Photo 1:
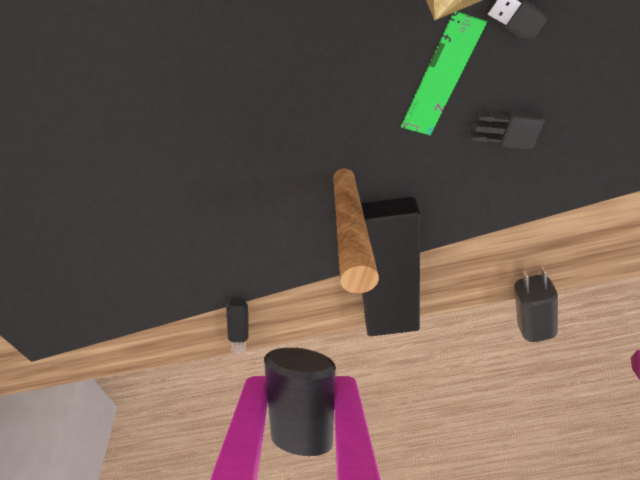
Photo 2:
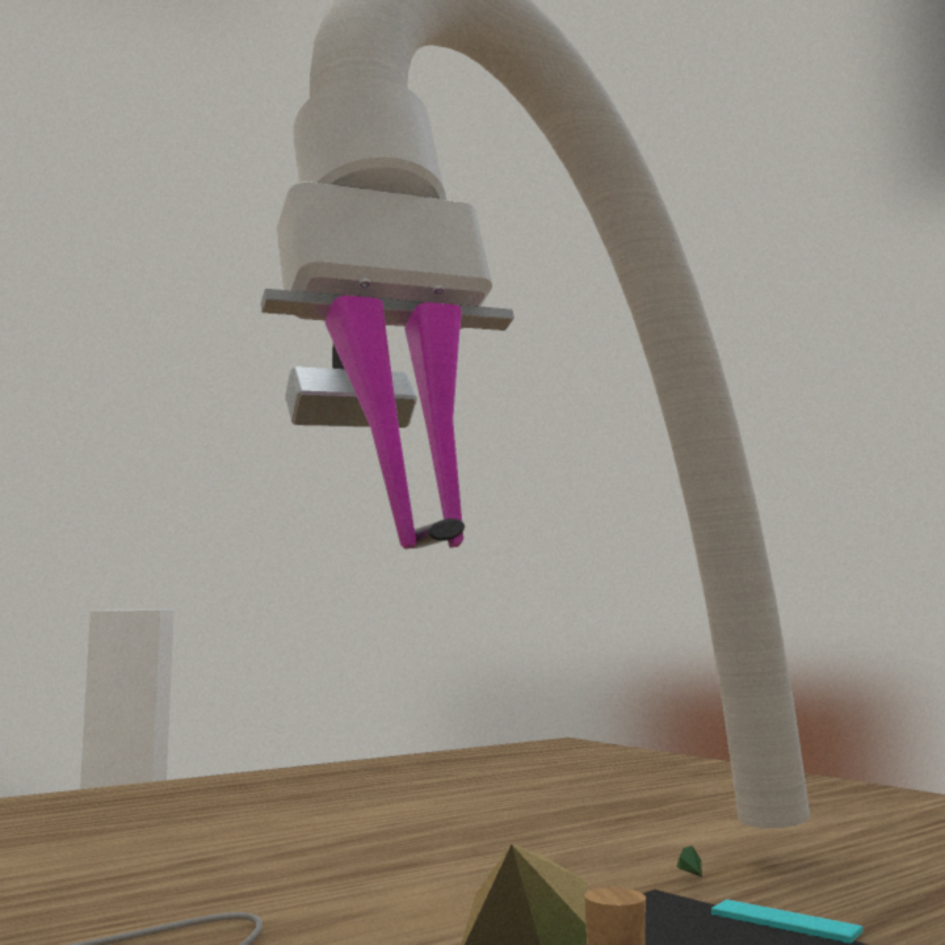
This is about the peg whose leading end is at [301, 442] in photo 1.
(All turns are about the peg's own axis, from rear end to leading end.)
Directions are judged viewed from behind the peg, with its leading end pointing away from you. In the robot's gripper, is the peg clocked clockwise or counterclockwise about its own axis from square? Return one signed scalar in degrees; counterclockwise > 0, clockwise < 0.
-12
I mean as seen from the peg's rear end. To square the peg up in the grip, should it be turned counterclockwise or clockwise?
counterclockwise
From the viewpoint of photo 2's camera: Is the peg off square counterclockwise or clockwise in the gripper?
counterclockwise
